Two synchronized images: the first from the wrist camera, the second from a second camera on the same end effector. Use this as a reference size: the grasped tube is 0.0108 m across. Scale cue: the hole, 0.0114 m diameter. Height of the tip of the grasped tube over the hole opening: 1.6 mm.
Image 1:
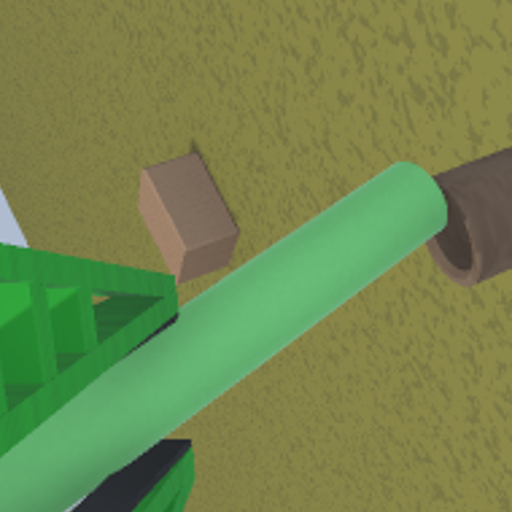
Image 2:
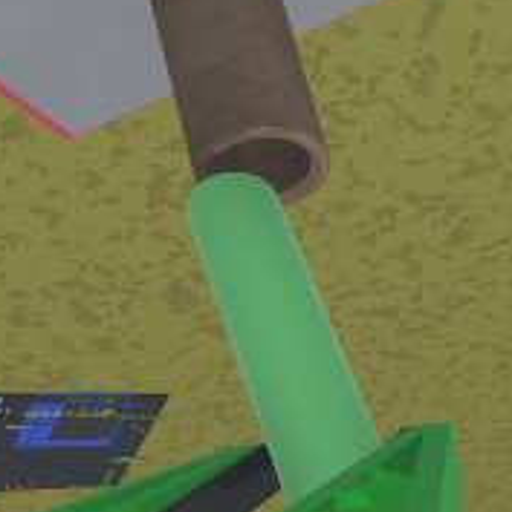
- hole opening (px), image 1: (445, 234)
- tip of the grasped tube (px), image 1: (417, 197)
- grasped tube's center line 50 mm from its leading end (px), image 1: (110, 414)
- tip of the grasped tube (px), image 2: (233, 207)
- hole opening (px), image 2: (265, 172)
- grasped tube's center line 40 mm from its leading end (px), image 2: (321, 437)
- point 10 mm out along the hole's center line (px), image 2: (283, 238)
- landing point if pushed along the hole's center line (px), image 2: (230, 197)
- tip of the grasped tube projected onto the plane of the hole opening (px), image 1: (427, 193)
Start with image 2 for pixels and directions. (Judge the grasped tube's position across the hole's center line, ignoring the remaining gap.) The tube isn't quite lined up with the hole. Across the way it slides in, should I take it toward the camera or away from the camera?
toward
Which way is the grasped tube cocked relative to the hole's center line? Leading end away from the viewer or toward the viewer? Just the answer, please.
away
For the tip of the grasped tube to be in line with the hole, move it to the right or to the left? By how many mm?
right, 4.6 mm
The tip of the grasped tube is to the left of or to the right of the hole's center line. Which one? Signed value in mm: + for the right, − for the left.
-4.6
